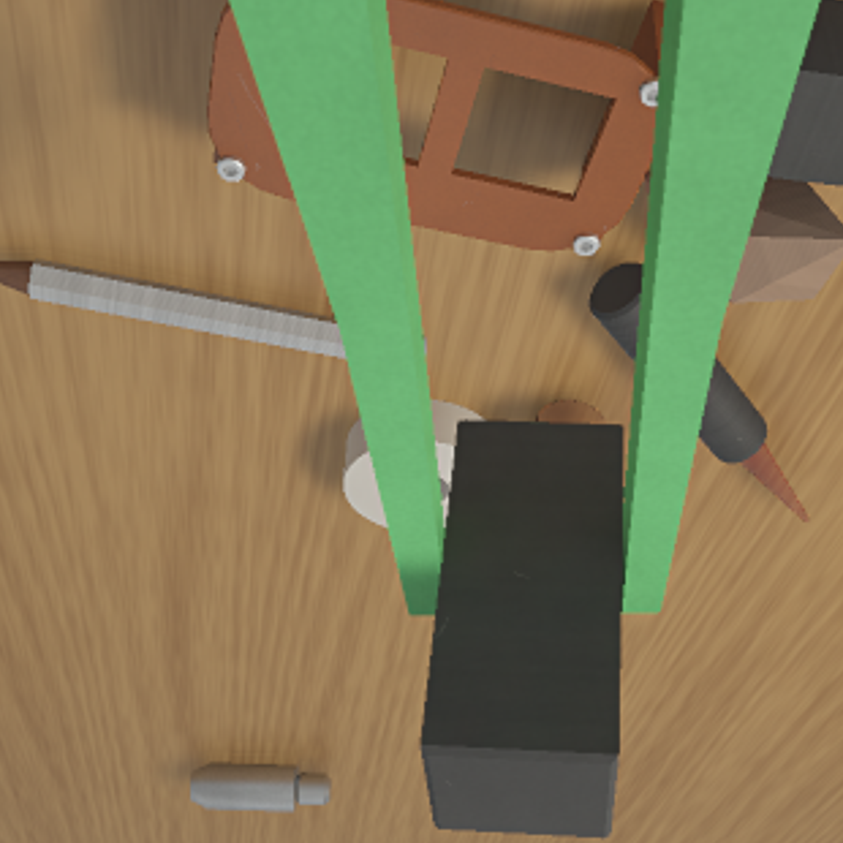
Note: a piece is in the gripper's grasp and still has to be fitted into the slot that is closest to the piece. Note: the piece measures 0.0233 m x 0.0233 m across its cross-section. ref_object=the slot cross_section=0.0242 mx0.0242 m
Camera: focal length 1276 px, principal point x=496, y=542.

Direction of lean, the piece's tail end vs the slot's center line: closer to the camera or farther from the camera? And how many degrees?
Closer, 2°
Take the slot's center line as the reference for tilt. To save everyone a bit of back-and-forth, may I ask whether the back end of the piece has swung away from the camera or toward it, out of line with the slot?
Toward
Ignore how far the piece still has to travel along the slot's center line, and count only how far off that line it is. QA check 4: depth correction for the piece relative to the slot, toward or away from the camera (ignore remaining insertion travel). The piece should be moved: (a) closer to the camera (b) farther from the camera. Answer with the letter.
b
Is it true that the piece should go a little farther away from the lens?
Yes
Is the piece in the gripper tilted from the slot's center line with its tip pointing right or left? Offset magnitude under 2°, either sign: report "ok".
Right
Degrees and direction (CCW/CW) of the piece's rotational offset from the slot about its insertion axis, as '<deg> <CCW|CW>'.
17 CCW
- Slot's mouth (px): x=531, y=137
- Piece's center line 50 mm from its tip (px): x=521, y=782
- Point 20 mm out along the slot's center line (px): x=532, y=213
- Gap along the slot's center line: 76.6 mm
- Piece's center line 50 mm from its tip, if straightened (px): x=547, y=789
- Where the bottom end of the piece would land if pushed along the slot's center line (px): x=535, y=129
